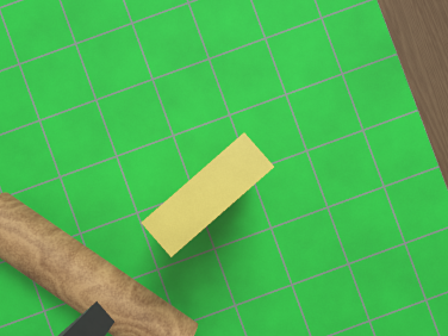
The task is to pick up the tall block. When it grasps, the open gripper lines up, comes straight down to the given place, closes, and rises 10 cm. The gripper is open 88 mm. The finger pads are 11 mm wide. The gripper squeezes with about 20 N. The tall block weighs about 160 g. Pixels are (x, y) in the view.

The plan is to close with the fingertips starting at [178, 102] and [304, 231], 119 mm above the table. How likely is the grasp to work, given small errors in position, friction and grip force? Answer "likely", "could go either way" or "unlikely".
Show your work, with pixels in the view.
Way in: clear.
Between the pads: nothing. They close 7 mm short of it.
Answer: unlikely
